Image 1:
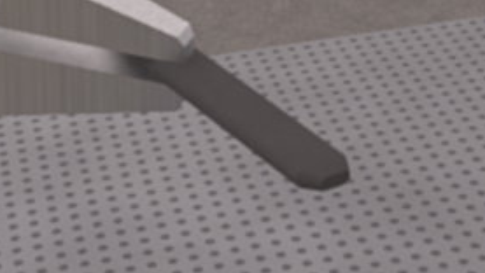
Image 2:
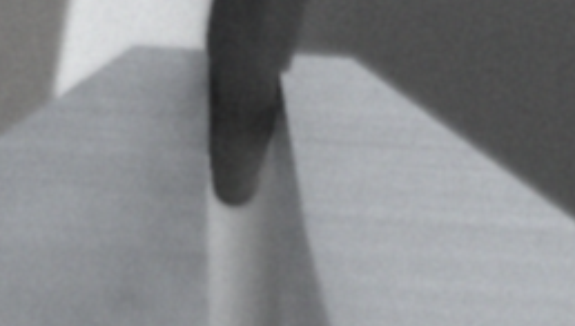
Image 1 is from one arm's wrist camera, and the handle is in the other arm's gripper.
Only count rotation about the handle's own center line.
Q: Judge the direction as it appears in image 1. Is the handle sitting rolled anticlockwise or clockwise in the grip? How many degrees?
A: 8.1° clockwise
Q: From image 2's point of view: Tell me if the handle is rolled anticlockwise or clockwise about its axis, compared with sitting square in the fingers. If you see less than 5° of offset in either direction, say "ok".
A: Anticlockwise
